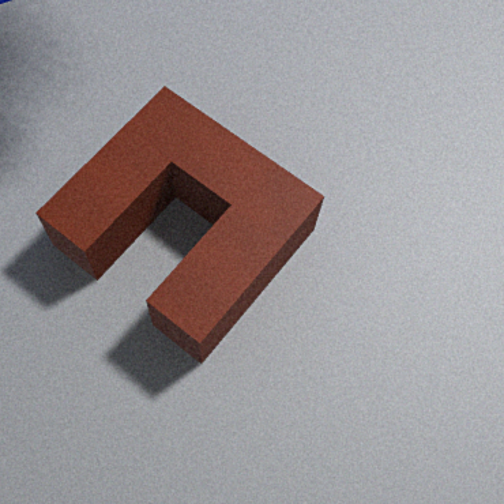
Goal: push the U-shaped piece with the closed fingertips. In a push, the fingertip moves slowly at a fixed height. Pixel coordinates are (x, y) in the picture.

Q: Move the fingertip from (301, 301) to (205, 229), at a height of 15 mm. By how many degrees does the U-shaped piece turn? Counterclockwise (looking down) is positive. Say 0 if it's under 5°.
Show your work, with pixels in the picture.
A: In the picture, it goes mostly left.
The center of mass is at (189, 214).
The push's line passes through the center of mass.
Pushing left, through the center of mass, slides it with almost no turn.
Answer: 0
